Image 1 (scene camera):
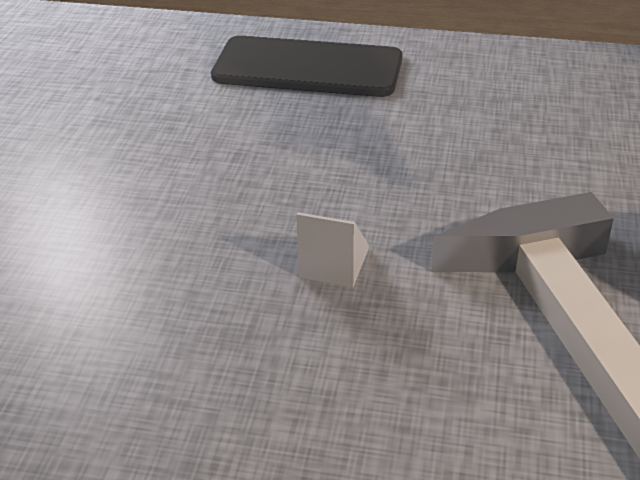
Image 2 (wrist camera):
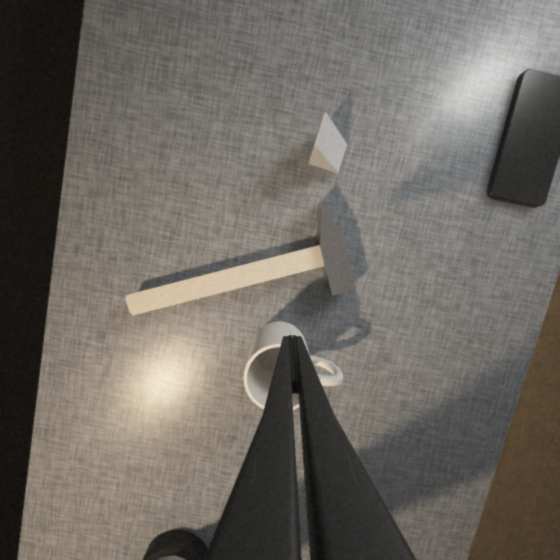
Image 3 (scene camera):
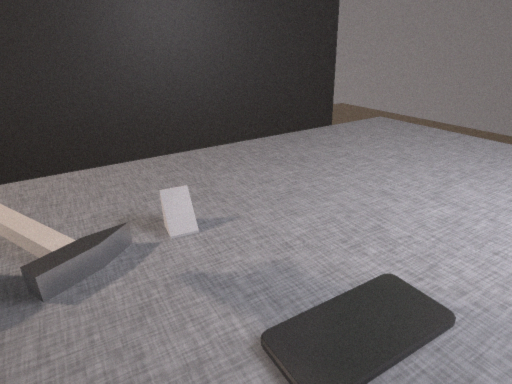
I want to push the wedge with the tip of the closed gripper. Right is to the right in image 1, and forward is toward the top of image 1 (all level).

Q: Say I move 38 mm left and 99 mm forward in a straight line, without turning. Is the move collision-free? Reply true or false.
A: true
